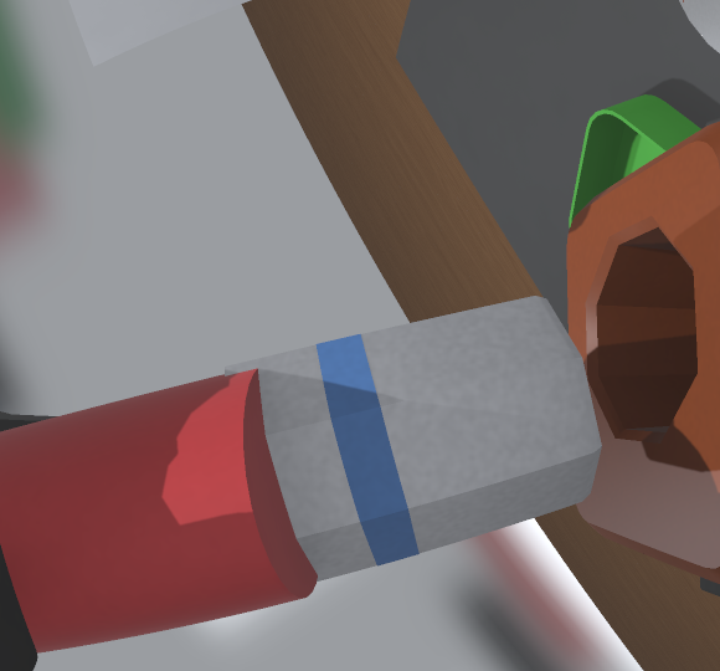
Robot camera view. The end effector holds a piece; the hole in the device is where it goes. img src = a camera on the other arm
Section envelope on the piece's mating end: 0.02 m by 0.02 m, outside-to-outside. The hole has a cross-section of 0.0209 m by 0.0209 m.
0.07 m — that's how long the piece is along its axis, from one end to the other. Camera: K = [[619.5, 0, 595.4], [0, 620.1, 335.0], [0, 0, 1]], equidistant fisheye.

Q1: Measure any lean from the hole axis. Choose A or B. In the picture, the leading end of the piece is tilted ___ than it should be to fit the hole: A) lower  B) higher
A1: B
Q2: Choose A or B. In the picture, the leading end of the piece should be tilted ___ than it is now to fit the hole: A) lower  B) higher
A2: A
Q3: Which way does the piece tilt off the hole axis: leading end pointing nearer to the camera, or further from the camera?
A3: nearer
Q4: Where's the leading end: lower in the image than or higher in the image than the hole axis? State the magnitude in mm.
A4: 6.5 mm lower
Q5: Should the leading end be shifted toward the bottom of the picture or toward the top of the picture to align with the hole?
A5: up
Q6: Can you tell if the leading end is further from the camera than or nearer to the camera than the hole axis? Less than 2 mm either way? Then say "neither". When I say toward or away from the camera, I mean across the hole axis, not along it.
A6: neither
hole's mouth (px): (632, 332)
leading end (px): (554, 395)
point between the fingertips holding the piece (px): (124, 490)
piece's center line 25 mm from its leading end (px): (306, 461)
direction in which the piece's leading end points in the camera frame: [0.89, -0.22, 0.39]
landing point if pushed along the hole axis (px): (631, 393)
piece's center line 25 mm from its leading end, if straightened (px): (297, 399)
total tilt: 14°
